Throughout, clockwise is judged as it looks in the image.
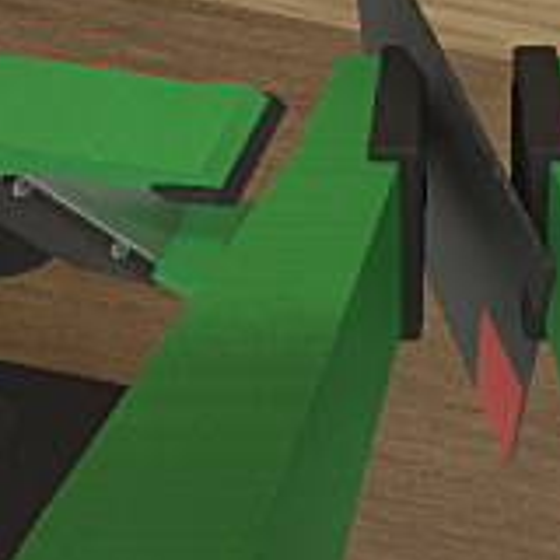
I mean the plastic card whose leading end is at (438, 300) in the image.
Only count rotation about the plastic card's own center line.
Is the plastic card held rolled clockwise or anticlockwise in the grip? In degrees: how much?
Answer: Anticlockwise, 25°
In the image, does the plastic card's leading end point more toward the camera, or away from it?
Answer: Away
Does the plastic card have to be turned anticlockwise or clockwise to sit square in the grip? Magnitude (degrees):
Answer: Clockwise, 25°
